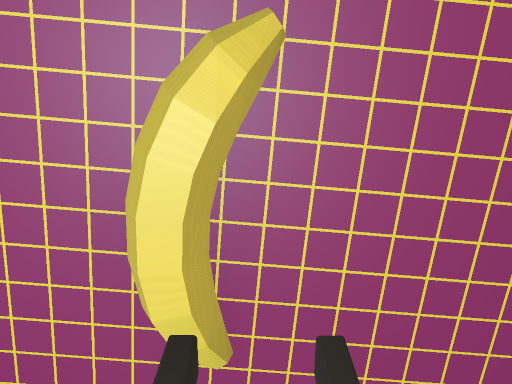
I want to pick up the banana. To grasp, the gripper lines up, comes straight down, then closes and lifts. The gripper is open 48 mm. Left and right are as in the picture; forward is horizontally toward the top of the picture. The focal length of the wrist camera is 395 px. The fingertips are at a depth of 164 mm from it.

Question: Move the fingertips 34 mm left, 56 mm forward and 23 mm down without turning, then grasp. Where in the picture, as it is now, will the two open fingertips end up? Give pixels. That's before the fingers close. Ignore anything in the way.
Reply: (123, 207) and (234, 207)

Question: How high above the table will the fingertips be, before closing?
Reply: 10 mm

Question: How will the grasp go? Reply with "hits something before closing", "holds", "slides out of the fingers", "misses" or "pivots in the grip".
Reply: holds

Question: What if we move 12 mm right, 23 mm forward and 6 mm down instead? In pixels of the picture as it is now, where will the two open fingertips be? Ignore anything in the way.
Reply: (228, 294) and (344, 295)

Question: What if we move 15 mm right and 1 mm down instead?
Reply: (235, 350) and (350, 351)

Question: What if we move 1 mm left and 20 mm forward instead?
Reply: (194, 311) and (314, 312)

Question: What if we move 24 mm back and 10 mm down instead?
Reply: (204, 380) and (309, 381)

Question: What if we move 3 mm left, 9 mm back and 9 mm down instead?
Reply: (195, 355) and (303, 356)
